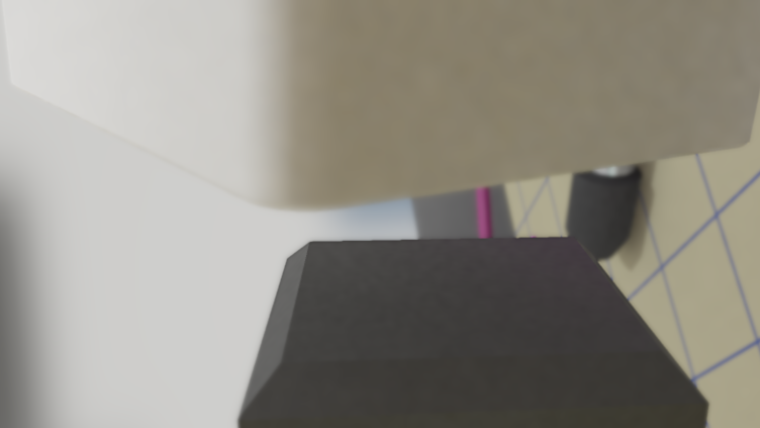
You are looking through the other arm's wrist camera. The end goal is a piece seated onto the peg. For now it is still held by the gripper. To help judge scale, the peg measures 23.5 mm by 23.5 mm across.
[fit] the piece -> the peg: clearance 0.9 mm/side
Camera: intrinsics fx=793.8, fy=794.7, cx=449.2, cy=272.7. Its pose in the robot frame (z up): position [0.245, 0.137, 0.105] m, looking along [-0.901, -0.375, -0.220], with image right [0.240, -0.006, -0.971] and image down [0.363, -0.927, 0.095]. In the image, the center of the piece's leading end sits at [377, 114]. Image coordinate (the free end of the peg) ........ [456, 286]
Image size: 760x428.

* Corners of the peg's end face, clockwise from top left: [309, 240], [573, 236], [661, 351], [280, 362]
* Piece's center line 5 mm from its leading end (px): [381, 29]
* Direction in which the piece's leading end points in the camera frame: [-0.07, 0.94, 0.34]
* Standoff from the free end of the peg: 10.1 mm
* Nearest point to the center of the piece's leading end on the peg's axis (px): [459, 123]
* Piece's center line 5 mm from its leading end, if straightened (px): [376, 28]
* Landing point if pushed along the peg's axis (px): [380, 269]

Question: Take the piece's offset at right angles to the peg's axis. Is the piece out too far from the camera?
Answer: Yes

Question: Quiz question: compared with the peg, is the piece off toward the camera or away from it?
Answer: Away from it

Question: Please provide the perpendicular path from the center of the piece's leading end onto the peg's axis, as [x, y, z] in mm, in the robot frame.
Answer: [4.0, 0.0, -4.1]

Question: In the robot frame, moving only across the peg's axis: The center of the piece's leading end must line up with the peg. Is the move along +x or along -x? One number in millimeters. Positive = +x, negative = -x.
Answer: 4.0

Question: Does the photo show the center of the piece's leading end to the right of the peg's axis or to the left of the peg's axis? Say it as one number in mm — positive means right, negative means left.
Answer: -4.8

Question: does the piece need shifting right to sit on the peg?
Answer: yes

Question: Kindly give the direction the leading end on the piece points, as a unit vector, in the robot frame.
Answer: [0.01, -1.00, 0.08]
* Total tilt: 3°
